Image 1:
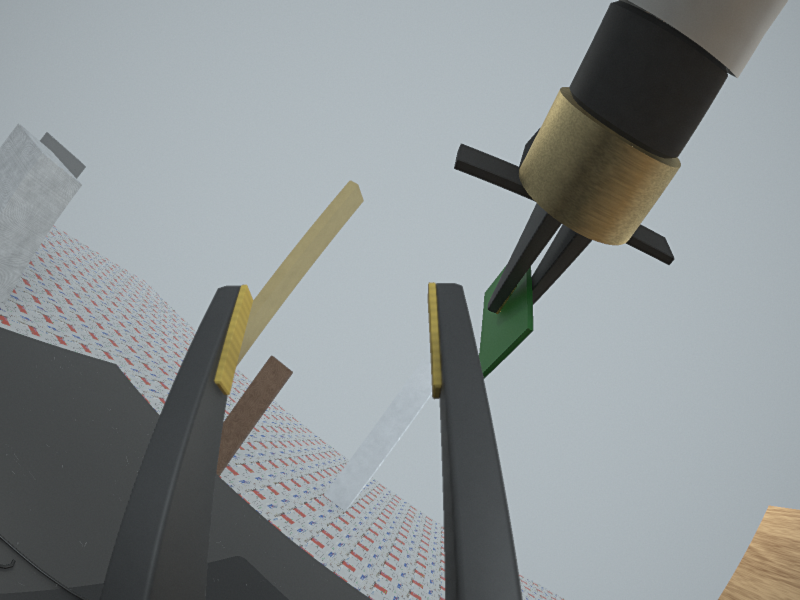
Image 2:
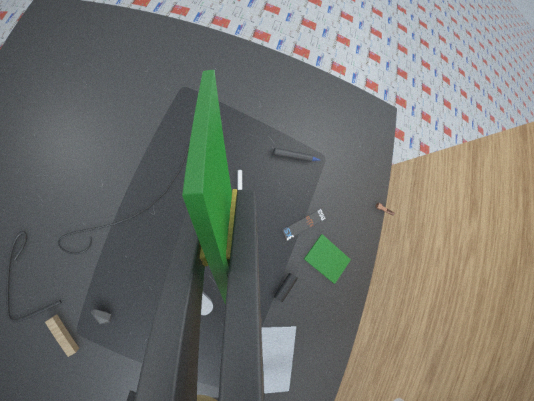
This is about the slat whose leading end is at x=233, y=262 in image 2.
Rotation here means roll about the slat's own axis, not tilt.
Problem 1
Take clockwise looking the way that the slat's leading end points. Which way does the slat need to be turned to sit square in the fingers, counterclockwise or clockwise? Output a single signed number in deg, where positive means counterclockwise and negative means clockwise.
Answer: -5.8
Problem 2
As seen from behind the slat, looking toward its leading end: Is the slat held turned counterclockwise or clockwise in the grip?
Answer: Counterclockwise
